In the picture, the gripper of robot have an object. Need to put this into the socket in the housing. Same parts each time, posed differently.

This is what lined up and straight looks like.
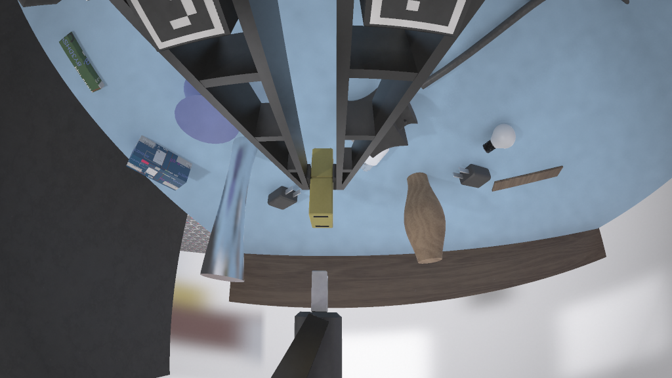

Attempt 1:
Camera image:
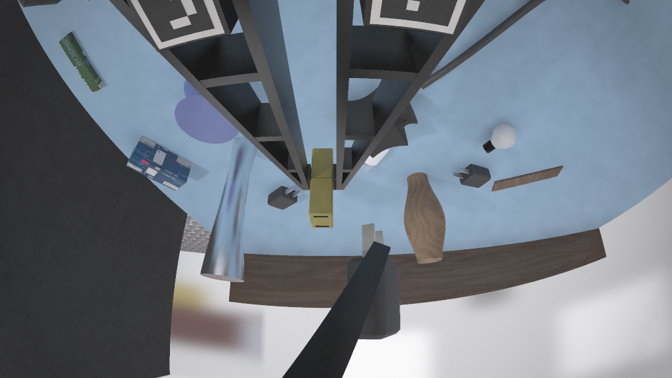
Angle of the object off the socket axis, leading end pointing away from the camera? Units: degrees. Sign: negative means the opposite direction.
-1

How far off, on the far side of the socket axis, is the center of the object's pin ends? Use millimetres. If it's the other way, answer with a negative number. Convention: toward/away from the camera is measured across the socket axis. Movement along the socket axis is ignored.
+9.6

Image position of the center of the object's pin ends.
(373, 227)

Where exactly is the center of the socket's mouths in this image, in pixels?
(321, 221)

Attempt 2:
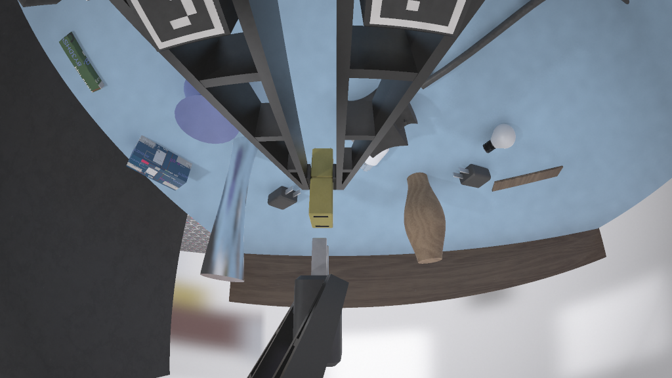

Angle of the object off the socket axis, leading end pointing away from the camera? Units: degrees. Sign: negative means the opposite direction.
0

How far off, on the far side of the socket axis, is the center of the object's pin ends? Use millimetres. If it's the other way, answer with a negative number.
+0.1

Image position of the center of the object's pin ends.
(321, 242)

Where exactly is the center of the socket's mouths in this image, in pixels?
(321, 221)
